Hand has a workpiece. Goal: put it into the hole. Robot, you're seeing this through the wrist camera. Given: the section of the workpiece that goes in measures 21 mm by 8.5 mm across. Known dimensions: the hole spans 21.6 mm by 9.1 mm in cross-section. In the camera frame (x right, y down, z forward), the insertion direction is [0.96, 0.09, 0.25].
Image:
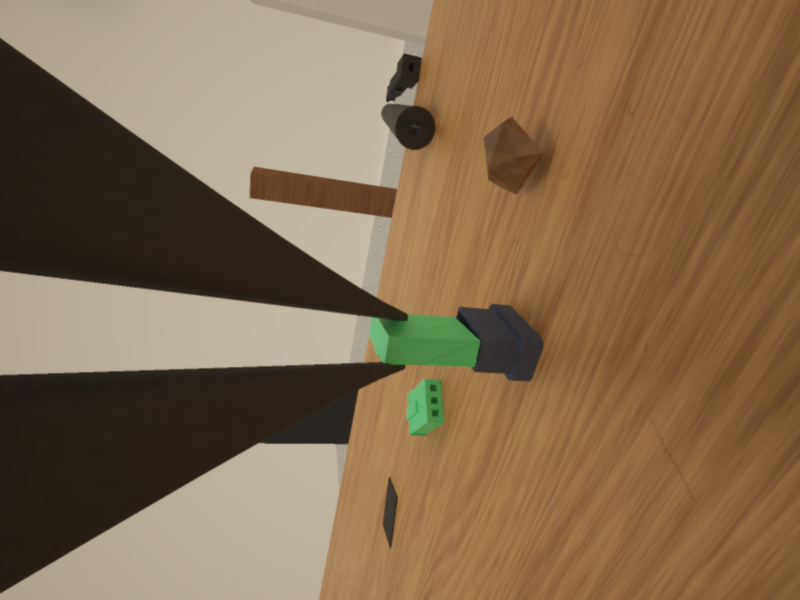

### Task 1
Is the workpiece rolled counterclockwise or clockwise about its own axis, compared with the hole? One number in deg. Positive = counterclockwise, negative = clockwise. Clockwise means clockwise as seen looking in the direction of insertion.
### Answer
7

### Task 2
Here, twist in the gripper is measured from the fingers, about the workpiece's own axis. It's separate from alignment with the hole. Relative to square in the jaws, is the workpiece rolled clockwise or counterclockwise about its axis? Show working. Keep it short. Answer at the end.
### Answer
Across its leading end, its midline runs from (462, 352) to (467, 328)
Square in the fingers, that would run from (464, 353) to (465, 327)
So it's rolled about 22° clockwise
=> clockwise

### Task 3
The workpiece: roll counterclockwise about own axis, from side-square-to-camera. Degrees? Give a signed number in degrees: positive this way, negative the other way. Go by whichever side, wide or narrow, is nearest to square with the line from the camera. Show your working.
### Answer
Across its leading end, its midline runs from (462, 352) to (467, 328)
Square to the camera, that would run from (464, 353) to (465, 327)
So it's rolled about 21° clockwise
=> -21

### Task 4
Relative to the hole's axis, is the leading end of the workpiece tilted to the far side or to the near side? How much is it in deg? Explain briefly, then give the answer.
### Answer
Leading end at (464, 340)
20 mm back along its center line: (405, 337)
If it were straight, that would be at (404, 336)
The difference has a component of 0.7 px to the near side
At about 0.86 px/mm, that's 0.7 / 0.86 = 0.8 mm
Its rear end leans asin(0.8 / 20) = 2° that way, so its leading end points to the far side
=> 2 degrees to the far side

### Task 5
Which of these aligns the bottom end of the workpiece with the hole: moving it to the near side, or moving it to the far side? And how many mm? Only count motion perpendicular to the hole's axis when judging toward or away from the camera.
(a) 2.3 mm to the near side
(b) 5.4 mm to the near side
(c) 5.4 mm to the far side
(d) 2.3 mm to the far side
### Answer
d

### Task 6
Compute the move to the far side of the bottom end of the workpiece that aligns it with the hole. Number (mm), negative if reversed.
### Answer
2.3

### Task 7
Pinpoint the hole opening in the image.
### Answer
(465, 337)

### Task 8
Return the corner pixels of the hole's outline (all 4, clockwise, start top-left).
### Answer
(458, 310), (480, 341), (473, 367), (452, 333)

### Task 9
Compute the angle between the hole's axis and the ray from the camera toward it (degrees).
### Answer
67

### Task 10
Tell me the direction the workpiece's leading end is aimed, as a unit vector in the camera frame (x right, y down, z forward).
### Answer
[0.95, 0.07, 0.29]

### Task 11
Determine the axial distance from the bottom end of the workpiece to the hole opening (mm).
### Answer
1.3

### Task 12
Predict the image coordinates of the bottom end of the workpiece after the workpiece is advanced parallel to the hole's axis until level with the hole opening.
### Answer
(468, 340)

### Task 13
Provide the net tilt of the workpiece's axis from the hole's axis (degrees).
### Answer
2
